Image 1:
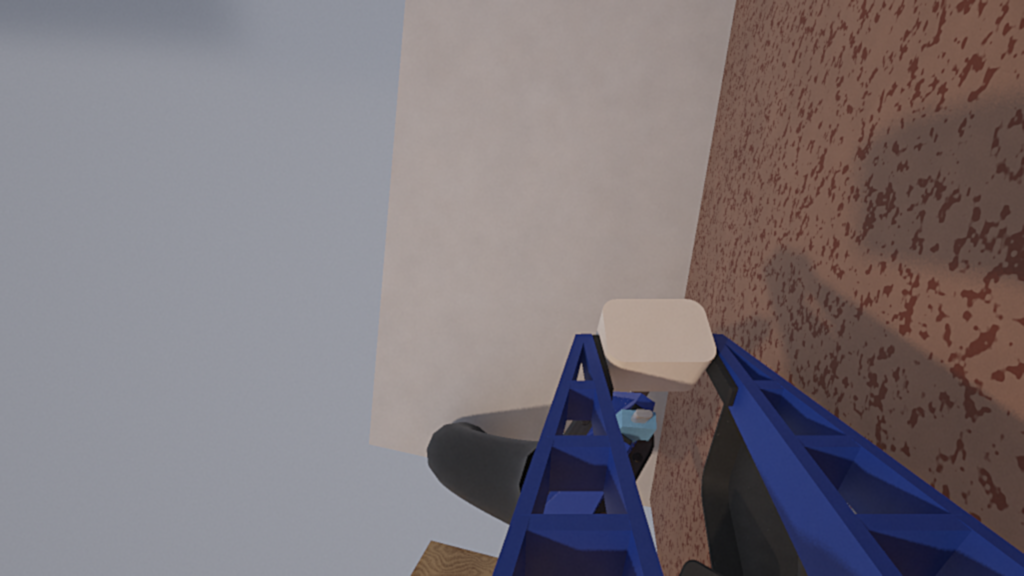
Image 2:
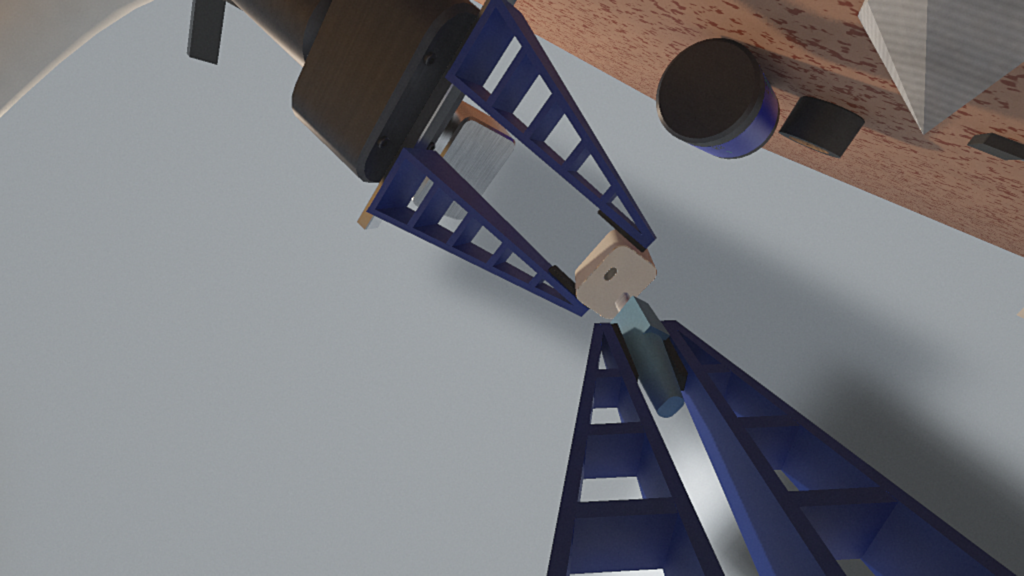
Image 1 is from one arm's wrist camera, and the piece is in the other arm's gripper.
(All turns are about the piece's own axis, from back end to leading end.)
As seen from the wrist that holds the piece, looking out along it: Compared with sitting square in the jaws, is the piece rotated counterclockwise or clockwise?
Clockwise
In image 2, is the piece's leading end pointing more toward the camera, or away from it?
Away
